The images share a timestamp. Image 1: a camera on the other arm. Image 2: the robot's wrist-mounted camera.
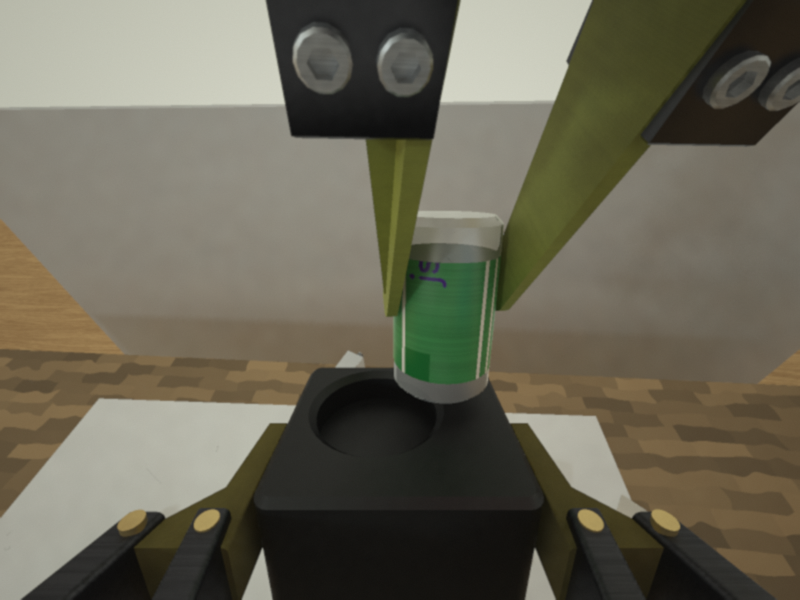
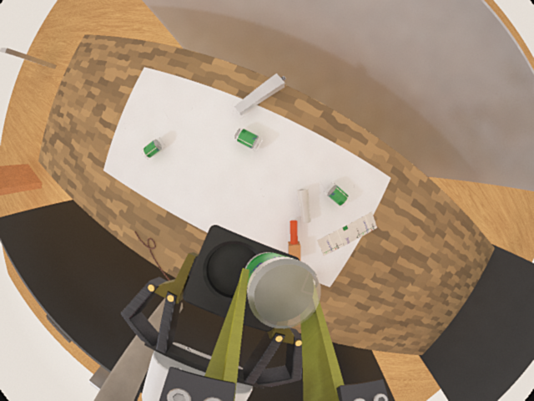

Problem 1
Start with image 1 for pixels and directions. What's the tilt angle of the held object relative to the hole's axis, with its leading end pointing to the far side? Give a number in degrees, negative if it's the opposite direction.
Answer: 0

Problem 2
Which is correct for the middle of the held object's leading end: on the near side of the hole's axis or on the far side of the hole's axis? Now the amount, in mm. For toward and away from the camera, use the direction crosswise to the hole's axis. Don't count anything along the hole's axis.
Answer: 7 mm to the far side
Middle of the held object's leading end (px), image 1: (439, 378)
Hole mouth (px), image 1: (377, 405)
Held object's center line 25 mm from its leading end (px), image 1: (443, 303)
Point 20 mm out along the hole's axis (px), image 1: (375, 345)
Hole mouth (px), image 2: (234, 272)
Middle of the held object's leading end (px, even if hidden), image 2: (267, 275)
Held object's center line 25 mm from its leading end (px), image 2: (275, 283)
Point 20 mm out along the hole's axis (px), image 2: (233, 277)
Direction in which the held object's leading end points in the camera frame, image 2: [-0.14, 0.21, 0.97]
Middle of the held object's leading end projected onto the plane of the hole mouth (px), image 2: (266, 274)
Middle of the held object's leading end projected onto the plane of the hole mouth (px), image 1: (439, 392)
